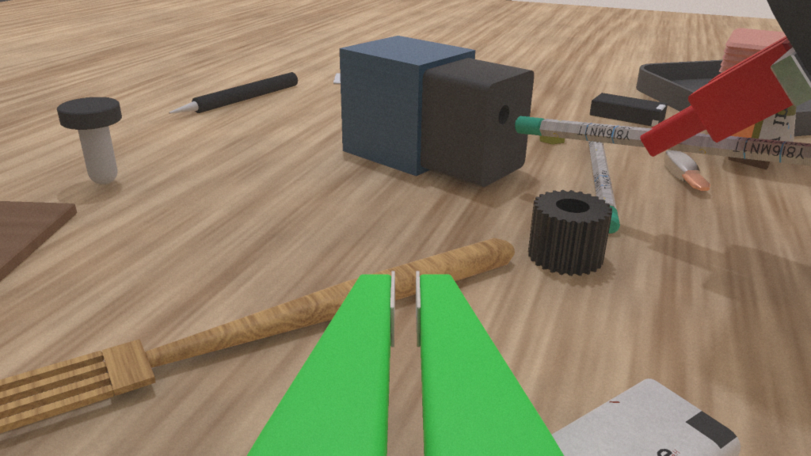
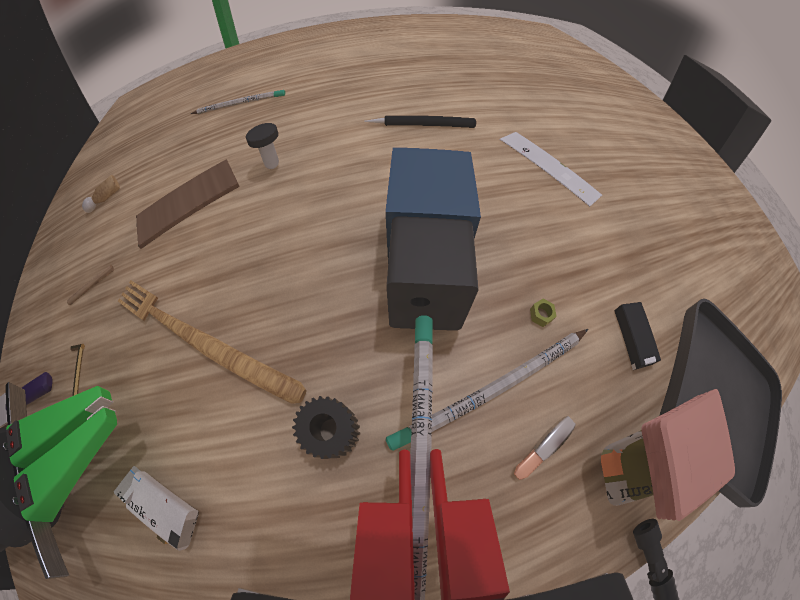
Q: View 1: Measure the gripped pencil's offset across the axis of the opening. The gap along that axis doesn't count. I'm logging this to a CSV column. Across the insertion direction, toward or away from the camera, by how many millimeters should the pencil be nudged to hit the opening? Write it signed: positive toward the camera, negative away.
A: 3.2
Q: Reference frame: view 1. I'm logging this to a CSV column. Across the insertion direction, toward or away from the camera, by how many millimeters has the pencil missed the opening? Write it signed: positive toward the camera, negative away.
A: -3.2
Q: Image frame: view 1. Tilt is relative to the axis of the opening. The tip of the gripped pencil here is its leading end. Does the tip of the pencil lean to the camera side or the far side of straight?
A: It leans to the far side, by 3°.
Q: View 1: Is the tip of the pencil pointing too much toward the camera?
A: No
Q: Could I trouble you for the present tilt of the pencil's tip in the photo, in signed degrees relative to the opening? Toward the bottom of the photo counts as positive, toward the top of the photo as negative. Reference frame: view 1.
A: +7°
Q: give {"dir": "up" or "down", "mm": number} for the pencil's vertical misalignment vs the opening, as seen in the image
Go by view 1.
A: {"dir": "down", "mm": 2.5}
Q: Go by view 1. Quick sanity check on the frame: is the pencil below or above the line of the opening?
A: Below
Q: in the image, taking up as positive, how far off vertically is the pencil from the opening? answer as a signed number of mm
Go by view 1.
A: -2.5 mm
